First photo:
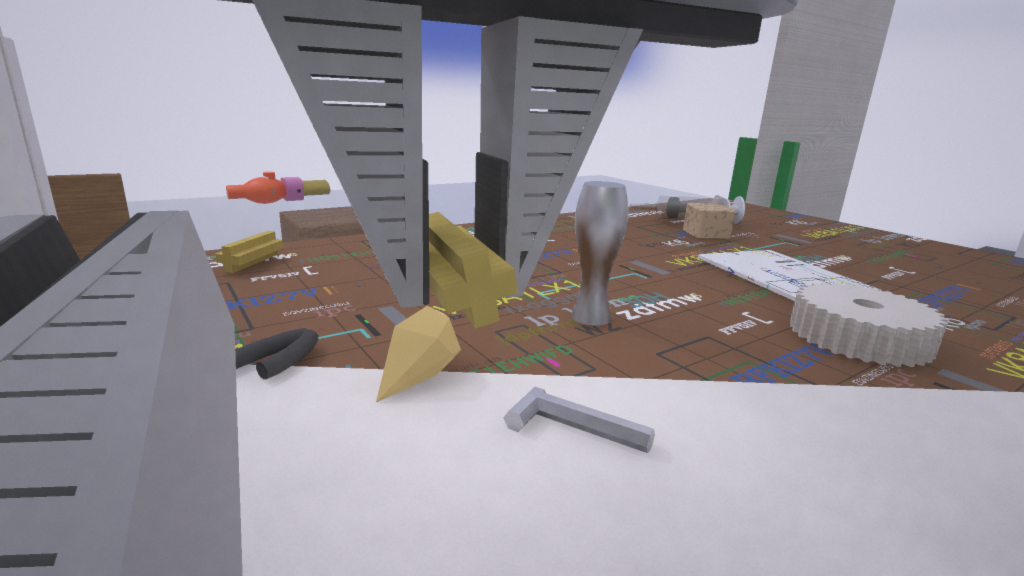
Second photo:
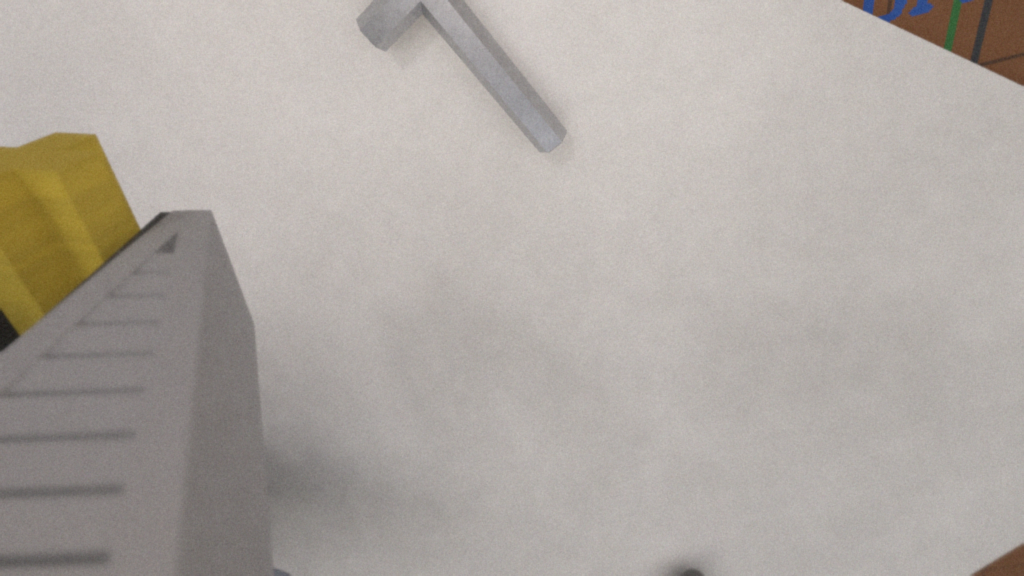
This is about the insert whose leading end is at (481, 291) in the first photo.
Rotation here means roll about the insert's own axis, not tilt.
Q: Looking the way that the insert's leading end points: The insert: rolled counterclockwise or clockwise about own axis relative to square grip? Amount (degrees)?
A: 12° clockwise
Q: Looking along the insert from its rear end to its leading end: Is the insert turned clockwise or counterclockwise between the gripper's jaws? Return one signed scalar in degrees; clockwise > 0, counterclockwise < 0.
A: 12
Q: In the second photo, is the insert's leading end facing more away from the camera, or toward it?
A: away
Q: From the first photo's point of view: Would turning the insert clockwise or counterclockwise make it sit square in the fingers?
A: clockwise
